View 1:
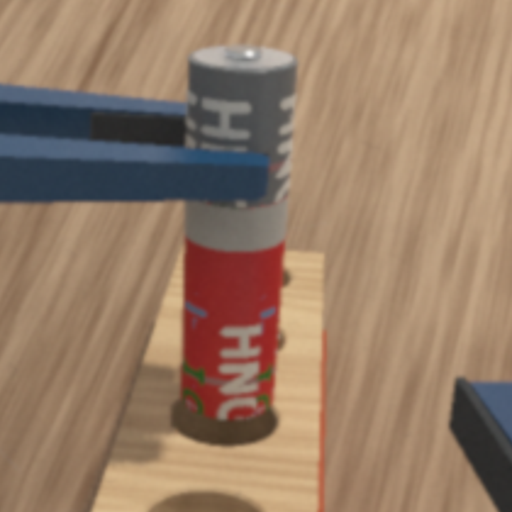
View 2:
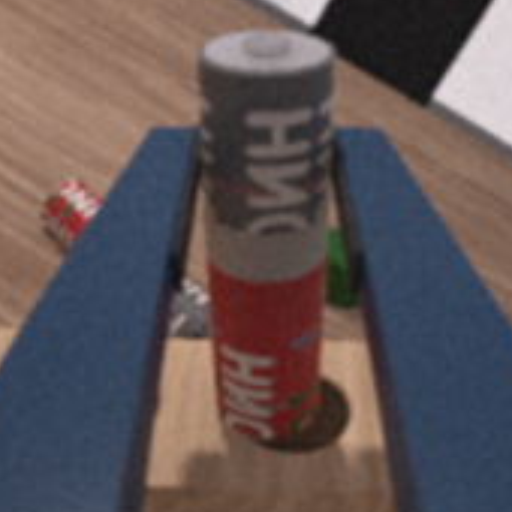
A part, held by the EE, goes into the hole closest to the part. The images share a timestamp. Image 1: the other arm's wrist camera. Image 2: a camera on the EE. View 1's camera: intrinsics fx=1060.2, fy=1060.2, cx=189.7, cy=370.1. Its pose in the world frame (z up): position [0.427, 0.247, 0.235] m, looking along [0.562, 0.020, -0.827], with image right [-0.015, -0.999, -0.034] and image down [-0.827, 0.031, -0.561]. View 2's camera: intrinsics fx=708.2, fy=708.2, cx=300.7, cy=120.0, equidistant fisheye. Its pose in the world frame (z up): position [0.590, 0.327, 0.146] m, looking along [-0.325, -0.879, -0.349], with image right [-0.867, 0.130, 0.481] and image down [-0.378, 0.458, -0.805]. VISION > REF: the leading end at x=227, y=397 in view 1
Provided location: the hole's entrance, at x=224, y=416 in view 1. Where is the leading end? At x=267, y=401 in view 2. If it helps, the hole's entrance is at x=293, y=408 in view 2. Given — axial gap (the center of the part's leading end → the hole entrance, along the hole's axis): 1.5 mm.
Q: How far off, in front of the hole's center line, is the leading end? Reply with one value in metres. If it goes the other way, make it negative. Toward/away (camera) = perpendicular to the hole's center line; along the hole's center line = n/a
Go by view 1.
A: -0.0047

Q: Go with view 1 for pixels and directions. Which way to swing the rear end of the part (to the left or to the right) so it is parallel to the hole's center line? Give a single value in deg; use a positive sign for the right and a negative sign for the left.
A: 0
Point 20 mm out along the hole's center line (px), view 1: x=228, y=322
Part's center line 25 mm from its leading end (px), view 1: x=232, y=278
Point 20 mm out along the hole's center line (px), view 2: x=295, y=325
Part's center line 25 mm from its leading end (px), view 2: x=266, y=293
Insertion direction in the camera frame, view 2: [-0.02, 0.91, 0.40]
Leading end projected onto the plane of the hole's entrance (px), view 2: x=267, y=407
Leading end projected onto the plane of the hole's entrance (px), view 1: x=226, y=403
